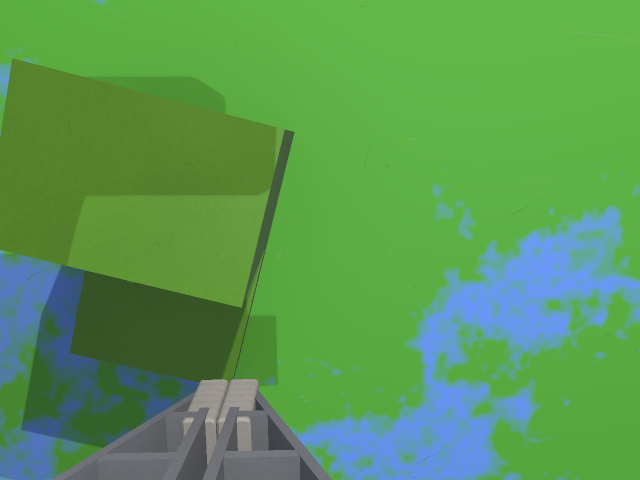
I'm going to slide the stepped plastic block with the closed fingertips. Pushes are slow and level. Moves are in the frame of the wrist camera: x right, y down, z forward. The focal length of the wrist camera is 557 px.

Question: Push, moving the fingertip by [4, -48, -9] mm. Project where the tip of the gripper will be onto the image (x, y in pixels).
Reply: [243, 212]

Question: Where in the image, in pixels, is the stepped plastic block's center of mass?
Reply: [174, 202]

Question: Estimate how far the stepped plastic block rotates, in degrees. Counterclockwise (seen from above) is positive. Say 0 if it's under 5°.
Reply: 28
